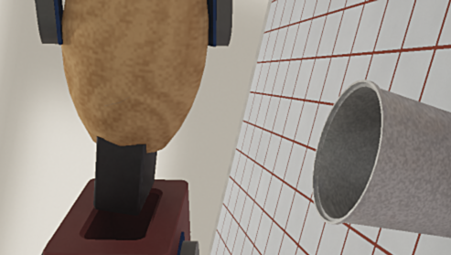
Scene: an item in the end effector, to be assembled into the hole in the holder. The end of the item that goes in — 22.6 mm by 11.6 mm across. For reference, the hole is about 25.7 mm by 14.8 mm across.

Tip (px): (125, 195)
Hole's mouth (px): (124, 211)
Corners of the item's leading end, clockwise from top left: (115, 177), (153, 183), (138, 216), (94, 209)
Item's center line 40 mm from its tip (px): (137, 42)
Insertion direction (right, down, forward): [-0.02, 0.87, 0.48]
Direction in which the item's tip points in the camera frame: [-0.17, 0.89, 0.42]
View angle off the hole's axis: 61°
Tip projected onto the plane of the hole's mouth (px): (126, 200)
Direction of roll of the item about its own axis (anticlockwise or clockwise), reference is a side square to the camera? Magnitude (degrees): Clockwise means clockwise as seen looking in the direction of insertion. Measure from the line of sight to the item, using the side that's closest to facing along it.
Clockwise, 11°
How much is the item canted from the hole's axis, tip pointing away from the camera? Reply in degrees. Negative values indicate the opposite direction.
-1
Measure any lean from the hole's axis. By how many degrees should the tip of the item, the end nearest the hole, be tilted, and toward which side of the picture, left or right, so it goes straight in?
9° to the right
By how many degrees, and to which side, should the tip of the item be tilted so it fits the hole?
9° to the right
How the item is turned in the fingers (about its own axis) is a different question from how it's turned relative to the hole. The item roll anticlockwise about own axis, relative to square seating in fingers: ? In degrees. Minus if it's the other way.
-15
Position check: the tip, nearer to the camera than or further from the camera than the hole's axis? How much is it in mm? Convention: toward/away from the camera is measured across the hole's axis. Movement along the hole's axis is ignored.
Further, 5.8 mm
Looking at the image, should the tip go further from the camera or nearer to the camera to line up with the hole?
Nearer
